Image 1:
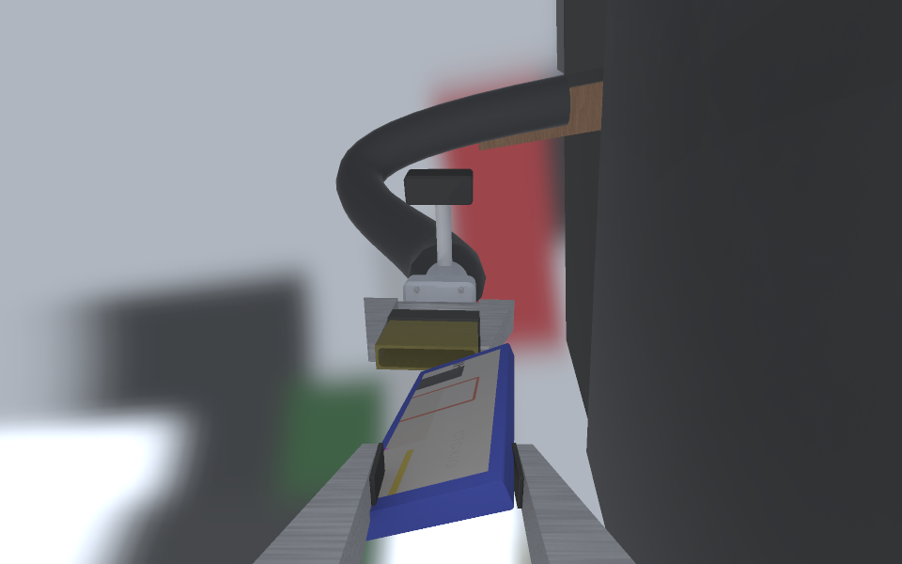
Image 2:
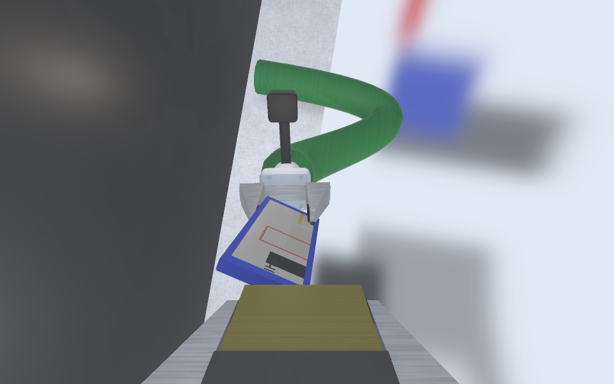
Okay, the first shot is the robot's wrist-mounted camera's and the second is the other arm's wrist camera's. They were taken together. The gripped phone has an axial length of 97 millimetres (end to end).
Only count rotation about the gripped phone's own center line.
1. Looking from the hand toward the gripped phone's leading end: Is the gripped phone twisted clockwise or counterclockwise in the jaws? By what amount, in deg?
Counterclockwise, 23.1°

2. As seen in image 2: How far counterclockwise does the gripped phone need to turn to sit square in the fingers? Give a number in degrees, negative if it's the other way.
23.1

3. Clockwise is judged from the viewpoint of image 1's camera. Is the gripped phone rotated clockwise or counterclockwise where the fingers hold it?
Counterclockwise

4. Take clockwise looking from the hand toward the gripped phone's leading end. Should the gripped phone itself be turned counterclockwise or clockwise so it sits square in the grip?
Clockwise
